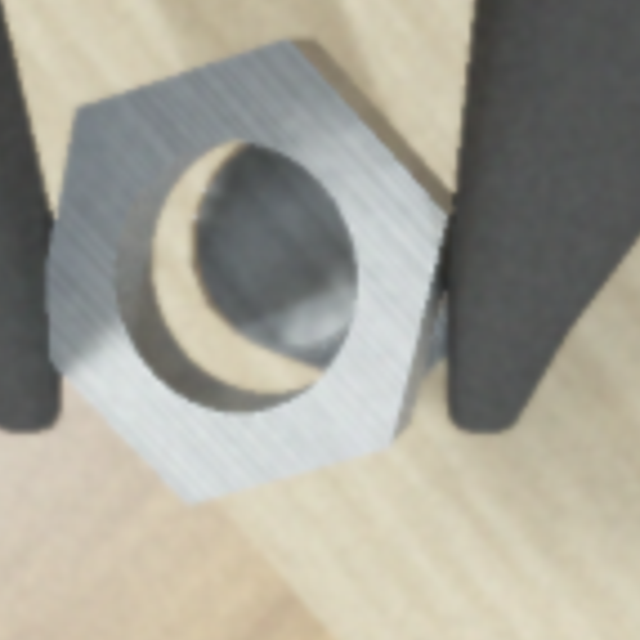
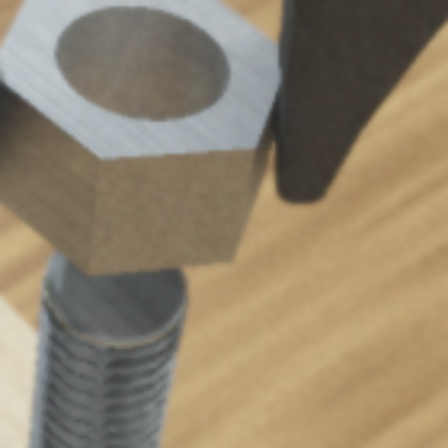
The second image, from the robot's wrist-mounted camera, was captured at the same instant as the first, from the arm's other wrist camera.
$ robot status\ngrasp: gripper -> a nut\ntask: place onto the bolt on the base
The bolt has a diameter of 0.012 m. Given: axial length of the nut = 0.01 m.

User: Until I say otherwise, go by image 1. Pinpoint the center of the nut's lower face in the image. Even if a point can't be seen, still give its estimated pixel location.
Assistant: (267, 266)
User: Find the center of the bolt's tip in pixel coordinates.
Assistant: (290, 240)
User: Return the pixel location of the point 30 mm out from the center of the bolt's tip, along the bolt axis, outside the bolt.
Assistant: (192, 173)
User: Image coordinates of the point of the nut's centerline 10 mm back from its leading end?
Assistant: (236, 280)
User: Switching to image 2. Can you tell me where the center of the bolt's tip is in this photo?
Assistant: (117, 281)
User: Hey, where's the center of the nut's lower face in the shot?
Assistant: (128, 183)
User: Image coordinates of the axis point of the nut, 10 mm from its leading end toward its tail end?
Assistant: (142, 64)
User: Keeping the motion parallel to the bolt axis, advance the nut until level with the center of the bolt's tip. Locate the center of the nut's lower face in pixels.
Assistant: (117, 260)
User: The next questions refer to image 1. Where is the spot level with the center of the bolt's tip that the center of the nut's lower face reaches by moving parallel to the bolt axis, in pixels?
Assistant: (290, 280)
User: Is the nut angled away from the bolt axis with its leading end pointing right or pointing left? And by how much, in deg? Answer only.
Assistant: Right, 0.1°
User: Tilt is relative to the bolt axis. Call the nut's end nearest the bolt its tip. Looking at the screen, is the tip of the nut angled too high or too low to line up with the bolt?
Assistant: Too high
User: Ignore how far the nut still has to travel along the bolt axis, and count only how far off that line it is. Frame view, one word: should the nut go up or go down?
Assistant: up
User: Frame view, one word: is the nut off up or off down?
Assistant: down
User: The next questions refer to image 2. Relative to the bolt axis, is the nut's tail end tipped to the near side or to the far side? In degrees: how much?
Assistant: Far side, 8.5°
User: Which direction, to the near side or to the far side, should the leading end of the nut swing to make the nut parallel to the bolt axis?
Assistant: Far side
